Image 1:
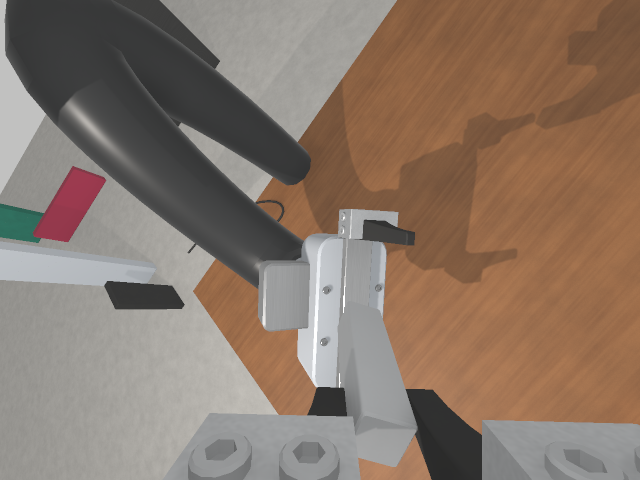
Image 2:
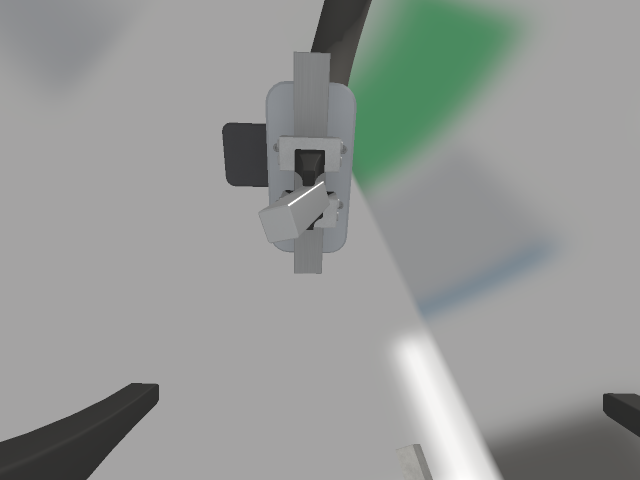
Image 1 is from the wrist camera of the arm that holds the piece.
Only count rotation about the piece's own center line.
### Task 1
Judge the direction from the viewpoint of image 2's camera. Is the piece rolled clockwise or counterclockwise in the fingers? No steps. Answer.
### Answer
counterclockwise
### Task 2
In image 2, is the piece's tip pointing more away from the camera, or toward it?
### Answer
toward
